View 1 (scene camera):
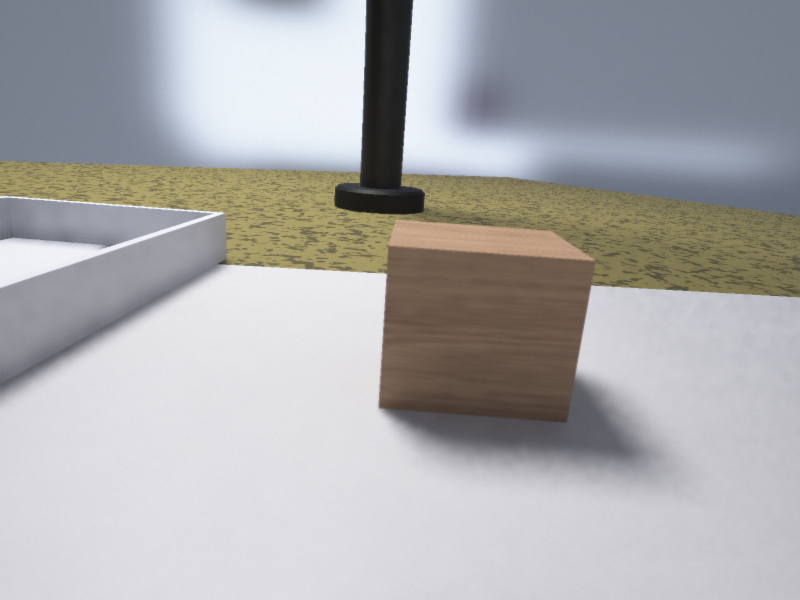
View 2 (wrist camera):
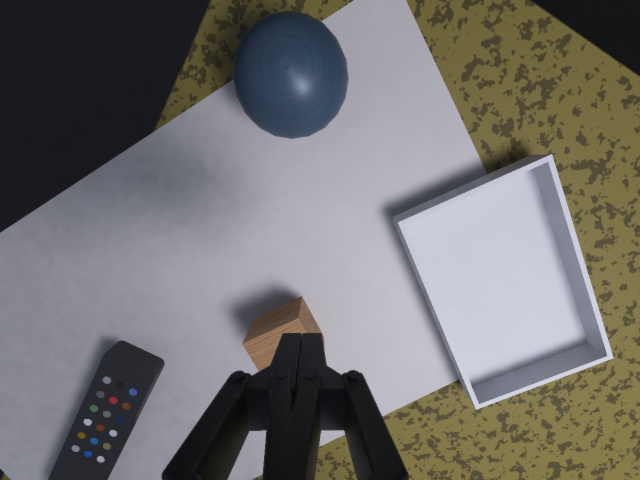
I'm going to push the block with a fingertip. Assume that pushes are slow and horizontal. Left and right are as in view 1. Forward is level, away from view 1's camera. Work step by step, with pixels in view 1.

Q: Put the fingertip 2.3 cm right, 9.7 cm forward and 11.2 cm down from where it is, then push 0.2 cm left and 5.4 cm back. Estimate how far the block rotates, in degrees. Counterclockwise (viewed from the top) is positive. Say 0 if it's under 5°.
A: Center of mass: (472, 311)
Path: (395, 265) to (388, 308)
Looking along the push, its line passes 2.4 cm right of the center of mass.
Pushing on the right turns it counterclockwise.
Answer: 44
